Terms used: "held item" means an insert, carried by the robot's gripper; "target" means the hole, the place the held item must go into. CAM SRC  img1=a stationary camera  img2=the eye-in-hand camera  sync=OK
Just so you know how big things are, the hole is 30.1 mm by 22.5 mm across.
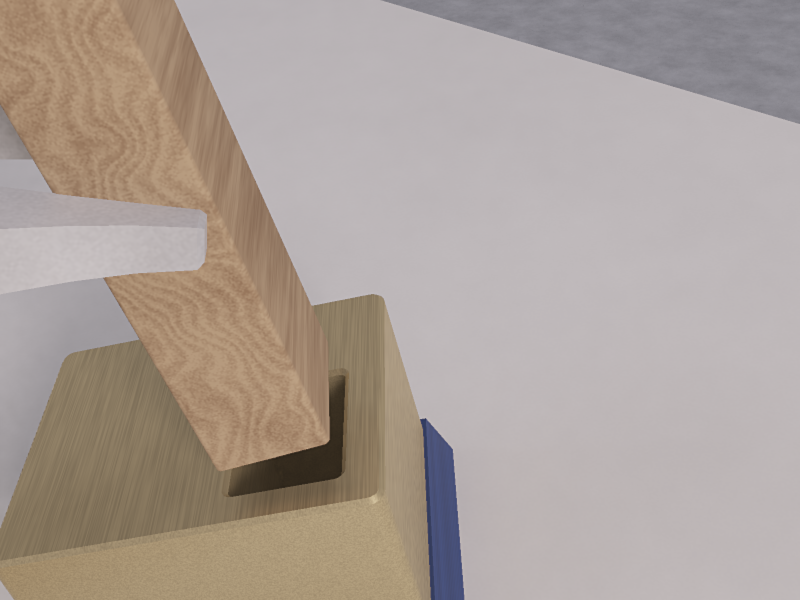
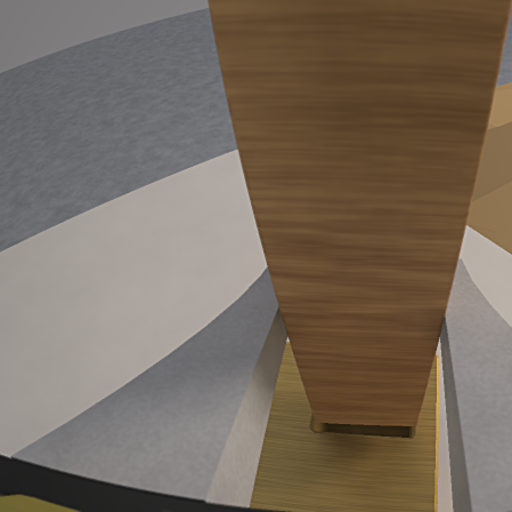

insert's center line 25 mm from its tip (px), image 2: (366, 354)
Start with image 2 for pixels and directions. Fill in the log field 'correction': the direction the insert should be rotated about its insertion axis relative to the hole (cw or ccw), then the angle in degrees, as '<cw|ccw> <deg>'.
cw 2
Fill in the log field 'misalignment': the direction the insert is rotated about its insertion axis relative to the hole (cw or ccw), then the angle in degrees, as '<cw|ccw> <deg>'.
ccw 2
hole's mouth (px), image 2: (364, 400)
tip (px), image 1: (276, 405)
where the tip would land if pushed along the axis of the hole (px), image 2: (368, 400)
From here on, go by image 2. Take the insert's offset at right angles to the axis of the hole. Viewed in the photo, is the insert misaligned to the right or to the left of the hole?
Right
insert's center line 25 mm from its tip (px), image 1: (227, 309)
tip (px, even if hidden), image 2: (367, 390)
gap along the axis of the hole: 7.6 mm
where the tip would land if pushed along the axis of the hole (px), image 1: (287, 432)
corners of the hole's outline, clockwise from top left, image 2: (321, 365), (414, 371), (412, 436), (312, 429)
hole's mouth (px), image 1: (288, 429)
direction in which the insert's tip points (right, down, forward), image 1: [0.29, 0.75, 0.60]
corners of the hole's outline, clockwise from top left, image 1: (242, 389), (344, 370), (340, 474), (225, 494)
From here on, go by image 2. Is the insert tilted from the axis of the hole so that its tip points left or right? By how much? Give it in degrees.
1° left
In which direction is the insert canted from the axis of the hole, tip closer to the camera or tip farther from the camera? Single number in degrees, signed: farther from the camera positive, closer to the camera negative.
+4
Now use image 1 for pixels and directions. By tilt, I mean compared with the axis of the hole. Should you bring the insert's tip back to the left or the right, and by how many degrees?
The left, 4°
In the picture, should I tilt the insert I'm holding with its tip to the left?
Yes
